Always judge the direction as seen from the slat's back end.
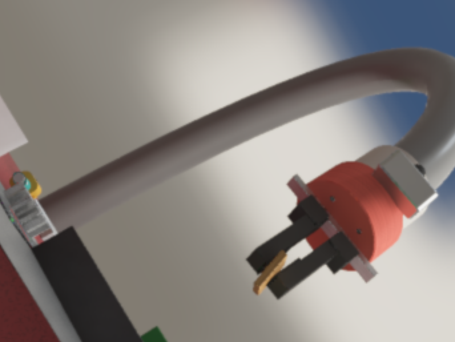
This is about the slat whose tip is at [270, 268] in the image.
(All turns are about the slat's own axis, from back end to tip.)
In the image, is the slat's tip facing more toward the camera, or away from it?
Toward
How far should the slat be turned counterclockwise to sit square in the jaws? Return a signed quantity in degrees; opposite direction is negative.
11
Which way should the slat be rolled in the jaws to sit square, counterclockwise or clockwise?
Counterclockwise
